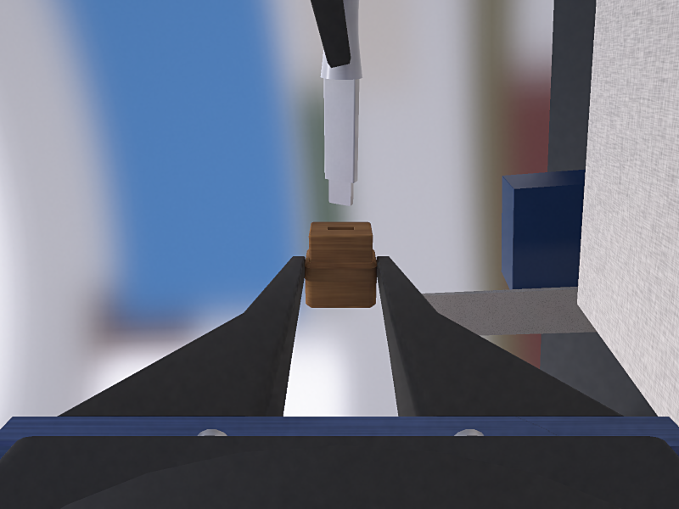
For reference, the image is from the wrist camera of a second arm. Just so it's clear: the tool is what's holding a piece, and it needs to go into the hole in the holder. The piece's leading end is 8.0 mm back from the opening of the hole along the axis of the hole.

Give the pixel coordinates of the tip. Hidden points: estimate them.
(341, 203)
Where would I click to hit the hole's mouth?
(340, 228)
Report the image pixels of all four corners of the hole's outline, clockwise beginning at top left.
(327, 227), (354, 227), (354, 230), (327, 230)
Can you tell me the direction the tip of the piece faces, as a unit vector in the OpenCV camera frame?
[0.00, 0.89, 0.45]
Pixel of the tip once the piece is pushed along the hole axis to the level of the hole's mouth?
(341, 228)
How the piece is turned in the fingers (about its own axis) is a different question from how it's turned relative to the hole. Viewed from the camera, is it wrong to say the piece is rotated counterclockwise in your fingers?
Yes
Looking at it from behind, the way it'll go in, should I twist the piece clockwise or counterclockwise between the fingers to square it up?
counterclockwise
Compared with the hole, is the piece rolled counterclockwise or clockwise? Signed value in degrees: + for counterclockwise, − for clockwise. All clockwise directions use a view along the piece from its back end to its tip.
-26
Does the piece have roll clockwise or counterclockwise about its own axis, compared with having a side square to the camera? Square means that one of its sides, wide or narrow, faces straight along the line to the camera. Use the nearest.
Clockwise
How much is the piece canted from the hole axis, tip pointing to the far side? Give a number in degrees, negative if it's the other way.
4
